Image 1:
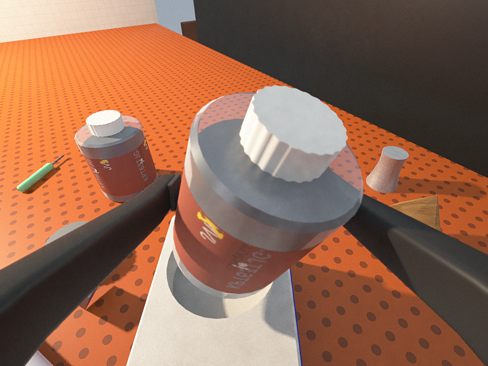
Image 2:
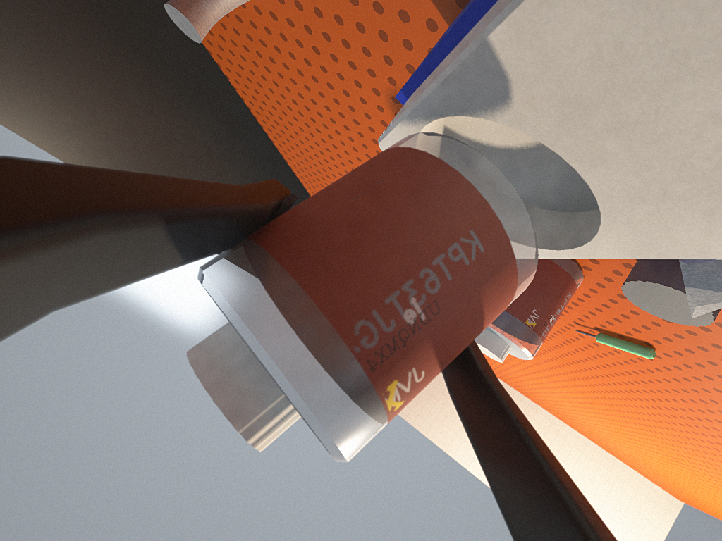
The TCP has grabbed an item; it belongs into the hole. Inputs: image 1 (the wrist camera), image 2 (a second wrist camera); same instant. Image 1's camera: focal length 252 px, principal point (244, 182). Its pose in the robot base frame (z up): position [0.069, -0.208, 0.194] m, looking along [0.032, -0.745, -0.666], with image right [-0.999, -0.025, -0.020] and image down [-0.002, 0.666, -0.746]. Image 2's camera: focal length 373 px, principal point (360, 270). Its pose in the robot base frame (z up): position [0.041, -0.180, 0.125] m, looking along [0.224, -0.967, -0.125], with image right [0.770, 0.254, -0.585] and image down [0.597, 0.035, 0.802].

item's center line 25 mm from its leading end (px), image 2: (398, 263)
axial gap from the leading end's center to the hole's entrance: 15.5 mm
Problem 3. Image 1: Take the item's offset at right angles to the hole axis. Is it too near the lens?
No
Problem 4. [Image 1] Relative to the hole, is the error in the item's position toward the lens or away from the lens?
Away from the lens
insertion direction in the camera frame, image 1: [0.02, 0.75, 0.67]
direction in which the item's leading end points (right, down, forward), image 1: [-0.29, 0.60, 0.75]
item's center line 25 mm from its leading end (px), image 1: (242, 217)
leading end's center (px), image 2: (454, 220)
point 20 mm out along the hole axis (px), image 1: (218, 240)
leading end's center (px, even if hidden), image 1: (229, 240)
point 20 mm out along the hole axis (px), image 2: (462, 240)
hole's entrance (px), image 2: (496, 191)
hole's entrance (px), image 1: (221, 260)
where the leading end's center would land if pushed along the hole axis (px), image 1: (230, 255)
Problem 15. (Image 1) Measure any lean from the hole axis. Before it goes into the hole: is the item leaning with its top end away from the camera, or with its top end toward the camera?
toward
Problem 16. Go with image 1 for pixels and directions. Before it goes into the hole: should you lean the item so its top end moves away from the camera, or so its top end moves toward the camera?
away
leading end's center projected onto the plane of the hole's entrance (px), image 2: (480, 183)
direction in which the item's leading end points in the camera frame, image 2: [0.75, -0.57, 0.34]
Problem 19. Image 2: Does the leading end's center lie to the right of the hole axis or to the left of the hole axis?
left
